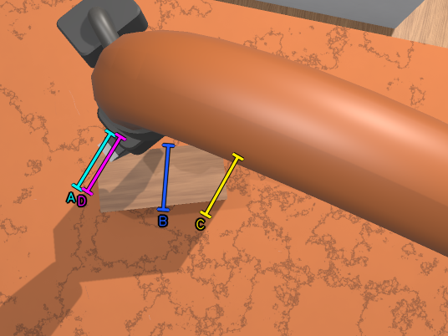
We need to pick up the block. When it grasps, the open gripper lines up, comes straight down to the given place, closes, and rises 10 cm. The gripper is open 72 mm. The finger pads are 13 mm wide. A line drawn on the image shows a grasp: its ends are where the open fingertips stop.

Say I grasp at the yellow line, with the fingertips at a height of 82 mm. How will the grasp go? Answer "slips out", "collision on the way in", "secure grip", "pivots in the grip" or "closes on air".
slips out
